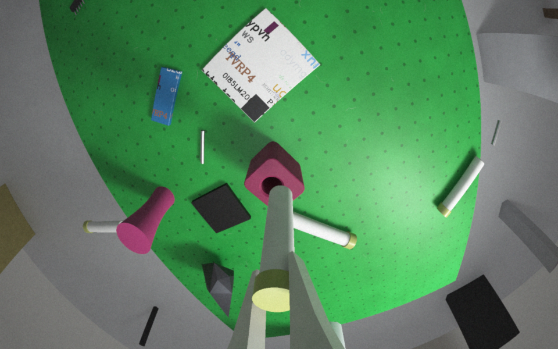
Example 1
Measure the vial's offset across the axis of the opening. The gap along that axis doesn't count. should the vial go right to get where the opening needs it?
no
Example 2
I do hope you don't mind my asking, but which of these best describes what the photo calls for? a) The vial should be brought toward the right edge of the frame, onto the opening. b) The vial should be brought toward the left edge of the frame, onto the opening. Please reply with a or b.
b
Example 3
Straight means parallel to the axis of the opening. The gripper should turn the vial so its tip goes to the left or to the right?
So the tip goes to the left.
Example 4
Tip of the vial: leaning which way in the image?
Right
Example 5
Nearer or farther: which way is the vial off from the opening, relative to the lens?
Nearer
